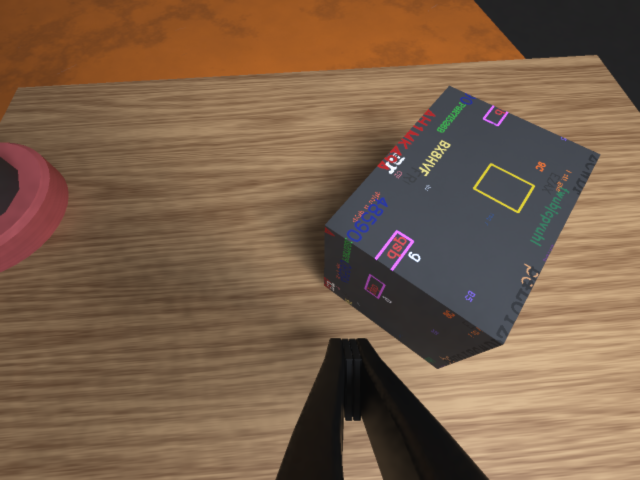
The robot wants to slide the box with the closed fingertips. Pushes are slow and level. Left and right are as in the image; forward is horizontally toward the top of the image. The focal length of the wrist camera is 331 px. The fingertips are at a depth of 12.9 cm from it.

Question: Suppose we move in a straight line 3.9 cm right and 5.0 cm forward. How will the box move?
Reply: It slides along with almost no turn.
